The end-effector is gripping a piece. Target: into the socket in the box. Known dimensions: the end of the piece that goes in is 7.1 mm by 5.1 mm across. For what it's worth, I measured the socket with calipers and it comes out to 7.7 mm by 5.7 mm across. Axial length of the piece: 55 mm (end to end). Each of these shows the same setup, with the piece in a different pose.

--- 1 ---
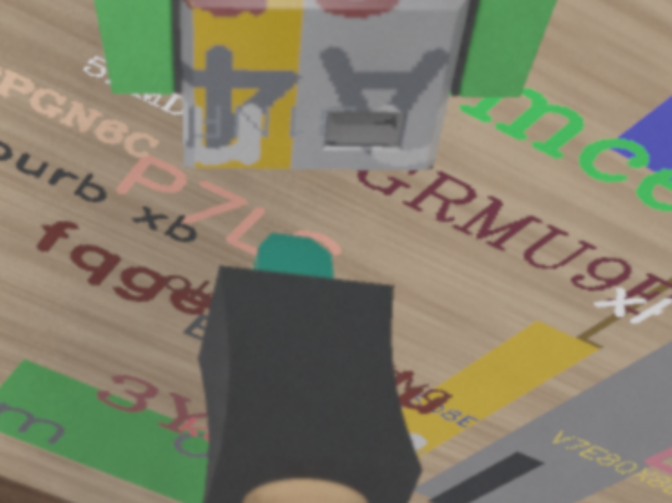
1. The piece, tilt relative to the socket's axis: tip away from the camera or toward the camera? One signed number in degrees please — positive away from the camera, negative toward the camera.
11
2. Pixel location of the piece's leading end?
(288, 244)

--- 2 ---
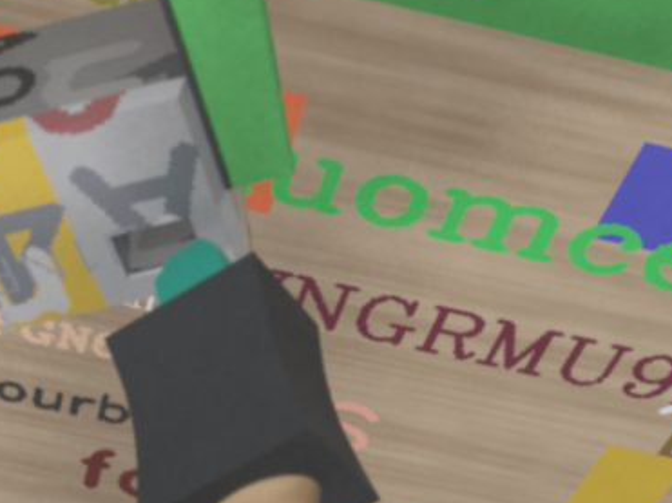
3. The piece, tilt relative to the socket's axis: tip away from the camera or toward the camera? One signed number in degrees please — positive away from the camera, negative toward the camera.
1
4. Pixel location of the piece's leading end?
(192, 255)

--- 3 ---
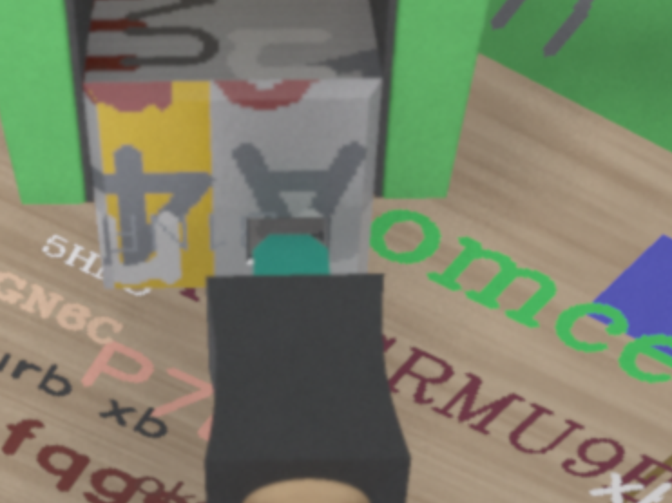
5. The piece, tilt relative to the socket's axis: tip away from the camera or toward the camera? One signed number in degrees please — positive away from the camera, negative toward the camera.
0
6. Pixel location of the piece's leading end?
(288, 244)
